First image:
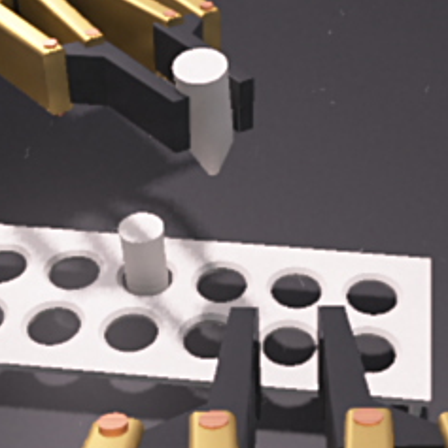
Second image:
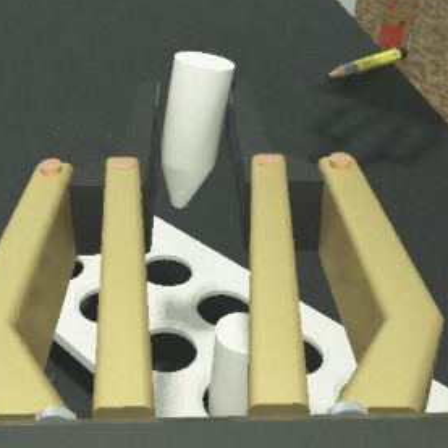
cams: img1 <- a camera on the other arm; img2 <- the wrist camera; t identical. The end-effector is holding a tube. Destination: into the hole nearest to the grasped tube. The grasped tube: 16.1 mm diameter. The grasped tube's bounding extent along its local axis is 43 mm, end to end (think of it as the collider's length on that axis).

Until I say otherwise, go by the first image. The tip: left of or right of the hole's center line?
Left
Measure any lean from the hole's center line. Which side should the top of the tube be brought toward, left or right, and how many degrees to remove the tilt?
Right, 3°
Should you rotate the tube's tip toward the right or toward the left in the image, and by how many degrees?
Toward the left, 3°
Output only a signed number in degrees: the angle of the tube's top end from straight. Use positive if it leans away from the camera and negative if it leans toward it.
-7
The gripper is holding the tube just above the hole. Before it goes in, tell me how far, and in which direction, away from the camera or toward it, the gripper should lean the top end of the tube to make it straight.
7 degrees, away from the camera
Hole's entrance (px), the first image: [221, 281]
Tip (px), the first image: [213, 170]
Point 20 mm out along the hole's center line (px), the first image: [219, 241]
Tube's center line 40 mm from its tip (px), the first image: [201, 73]
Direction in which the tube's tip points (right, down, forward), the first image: [0.03, 0.58, 0.81]
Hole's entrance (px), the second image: [166, 344]
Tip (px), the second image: [178, 204]
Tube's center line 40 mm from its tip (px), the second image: [202, 71]
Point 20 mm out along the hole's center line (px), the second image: [170, 293]
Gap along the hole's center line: 51.8 mm
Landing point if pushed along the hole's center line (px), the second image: [169, 345]
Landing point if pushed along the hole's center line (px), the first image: [218, 281]
